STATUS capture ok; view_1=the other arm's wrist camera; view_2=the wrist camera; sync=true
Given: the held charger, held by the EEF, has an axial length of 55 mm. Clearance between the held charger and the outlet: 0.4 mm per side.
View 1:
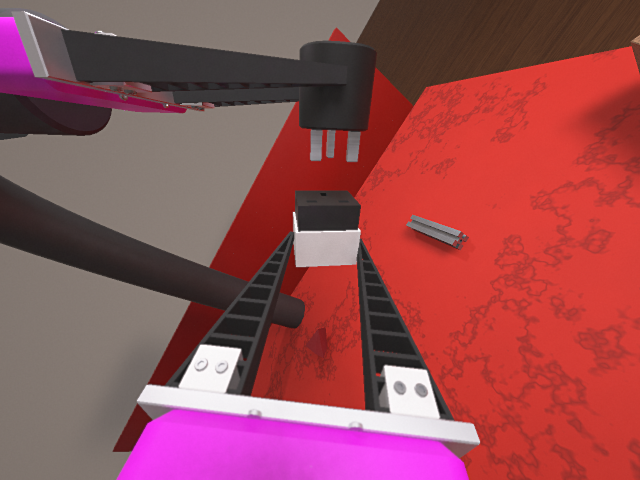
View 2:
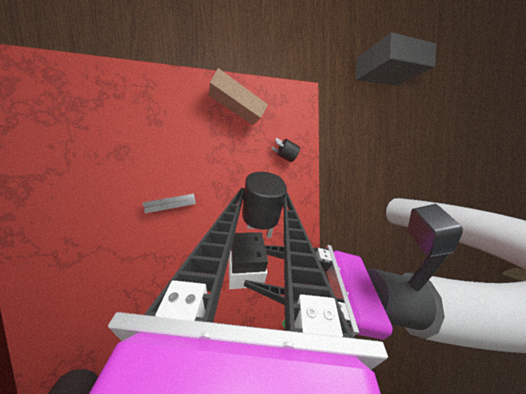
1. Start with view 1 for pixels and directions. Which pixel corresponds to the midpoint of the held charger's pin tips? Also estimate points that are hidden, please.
[331, 158]
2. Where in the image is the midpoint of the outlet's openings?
[325, 197]
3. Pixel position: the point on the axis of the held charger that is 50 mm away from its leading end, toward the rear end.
[337, 63]
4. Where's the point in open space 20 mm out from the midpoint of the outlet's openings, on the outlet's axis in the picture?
[327, 168]
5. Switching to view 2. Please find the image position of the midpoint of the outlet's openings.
[248, 246]
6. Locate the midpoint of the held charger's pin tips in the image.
[257, 227]
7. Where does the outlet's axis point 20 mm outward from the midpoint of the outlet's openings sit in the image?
[250, 233]
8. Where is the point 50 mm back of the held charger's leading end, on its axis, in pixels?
[265, 187]
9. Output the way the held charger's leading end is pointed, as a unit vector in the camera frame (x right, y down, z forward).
[-0.15, 0.81, 0.57]
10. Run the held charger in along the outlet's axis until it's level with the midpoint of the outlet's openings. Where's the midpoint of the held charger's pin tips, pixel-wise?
[254, 245]
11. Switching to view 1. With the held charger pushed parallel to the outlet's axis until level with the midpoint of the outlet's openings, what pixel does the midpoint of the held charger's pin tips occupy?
[328, 200]
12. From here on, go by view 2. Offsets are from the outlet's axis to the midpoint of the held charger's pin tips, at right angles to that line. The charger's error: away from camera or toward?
Away from the camera.
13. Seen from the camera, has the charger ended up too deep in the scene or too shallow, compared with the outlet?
Too deep
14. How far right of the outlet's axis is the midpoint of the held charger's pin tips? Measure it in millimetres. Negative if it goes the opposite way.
6
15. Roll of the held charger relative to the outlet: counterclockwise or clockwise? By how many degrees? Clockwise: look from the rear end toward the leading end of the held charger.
Clockwise, 2 deg
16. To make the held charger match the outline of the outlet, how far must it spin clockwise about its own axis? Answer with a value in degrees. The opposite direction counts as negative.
-2
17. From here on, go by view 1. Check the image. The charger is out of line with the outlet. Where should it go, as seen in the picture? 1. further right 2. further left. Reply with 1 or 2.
2
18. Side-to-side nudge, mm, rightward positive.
-2 mm
